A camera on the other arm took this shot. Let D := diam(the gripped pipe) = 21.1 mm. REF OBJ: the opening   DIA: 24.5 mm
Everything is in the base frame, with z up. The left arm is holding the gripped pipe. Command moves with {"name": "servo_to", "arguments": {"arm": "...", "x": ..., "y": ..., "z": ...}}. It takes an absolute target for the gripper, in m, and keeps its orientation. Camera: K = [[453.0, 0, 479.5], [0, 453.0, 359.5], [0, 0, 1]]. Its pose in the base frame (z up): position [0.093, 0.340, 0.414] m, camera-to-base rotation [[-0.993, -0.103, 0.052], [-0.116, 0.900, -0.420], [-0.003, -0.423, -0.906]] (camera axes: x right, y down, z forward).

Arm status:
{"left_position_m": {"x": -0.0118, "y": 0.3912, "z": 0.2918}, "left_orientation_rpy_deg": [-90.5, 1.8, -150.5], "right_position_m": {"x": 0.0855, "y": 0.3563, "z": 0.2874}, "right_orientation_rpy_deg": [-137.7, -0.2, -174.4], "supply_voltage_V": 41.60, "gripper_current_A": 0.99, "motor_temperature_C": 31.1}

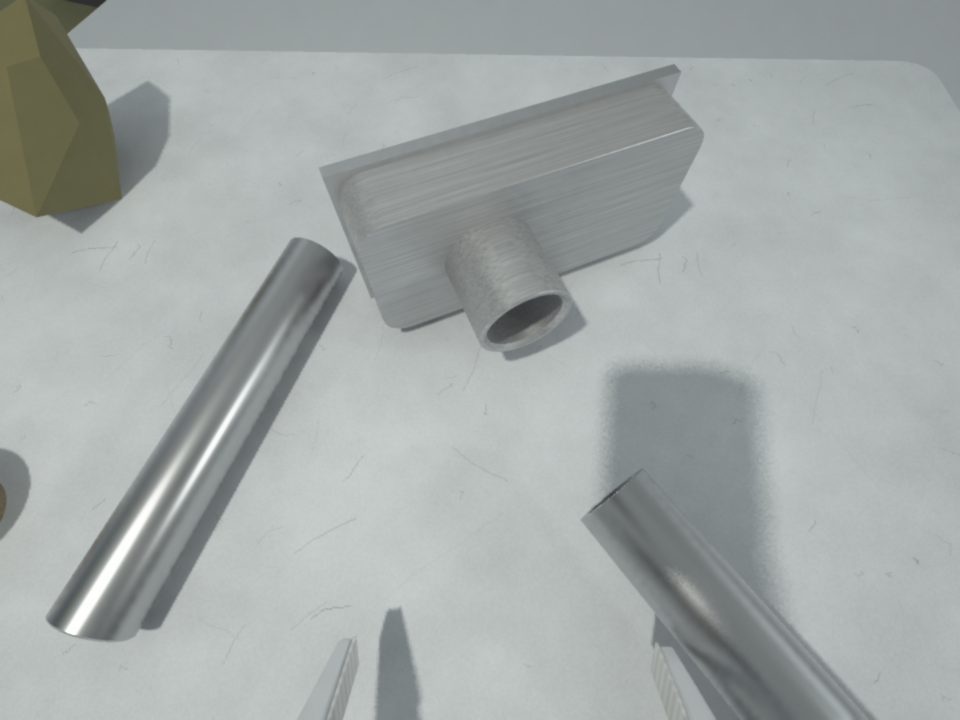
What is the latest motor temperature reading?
31.1 C
